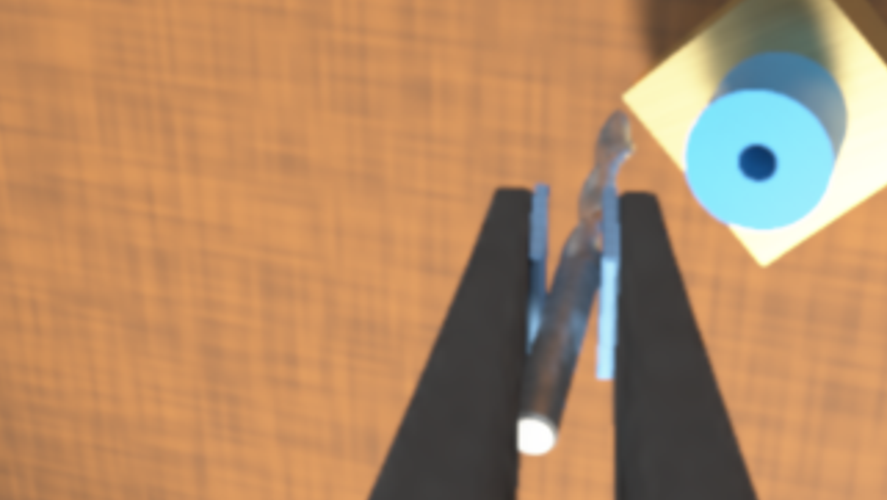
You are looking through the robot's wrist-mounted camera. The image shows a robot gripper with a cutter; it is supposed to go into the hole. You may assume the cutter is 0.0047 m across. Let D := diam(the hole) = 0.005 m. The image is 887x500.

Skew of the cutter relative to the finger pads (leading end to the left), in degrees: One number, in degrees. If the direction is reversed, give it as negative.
-9
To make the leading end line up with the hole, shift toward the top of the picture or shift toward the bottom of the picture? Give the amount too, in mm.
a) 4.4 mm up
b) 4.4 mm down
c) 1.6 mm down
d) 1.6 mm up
b
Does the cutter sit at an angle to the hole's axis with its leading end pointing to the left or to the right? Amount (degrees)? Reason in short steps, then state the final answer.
Leading end at (621, 126)
50 mm back along its center line: (541, 399)
If it were straight, that would be at (473, 312)
The difference has a component of 62.3 px to the right
At about 10.74 px/mm, that's 62.3 / 10.74 = 5.8 mm
Its tail end leans asin(5.8 / 50) = 7° that way, so its leading end points to the left
So: 7° left
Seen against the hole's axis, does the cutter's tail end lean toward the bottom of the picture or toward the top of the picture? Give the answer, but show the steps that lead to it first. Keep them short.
Leading end at (621, 126)
50 mm back along its center line: (541, 399)
If it were straight, that would be at (473, 312)
The difference has a component of 83.6 px toward the bottom of the picture
At about 9.83 px/mm, that's 83.6 / 9.83 = 8.5 mm
Its tail end leans asin(8.5 / 50) = 10° that way, so its leading end points toward the top of the picture
So: down
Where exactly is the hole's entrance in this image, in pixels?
(757, 162)
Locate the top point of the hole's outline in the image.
(758, 143)
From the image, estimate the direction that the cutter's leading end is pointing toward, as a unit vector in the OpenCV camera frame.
[0.17, -0.56, 0.81]
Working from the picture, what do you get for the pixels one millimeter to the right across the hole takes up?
8.3
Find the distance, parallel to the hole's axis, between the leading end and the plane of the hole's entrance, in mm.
3.9 mm
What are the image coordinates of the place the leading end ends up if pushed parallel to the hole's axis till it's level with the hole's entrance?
(629, 115)
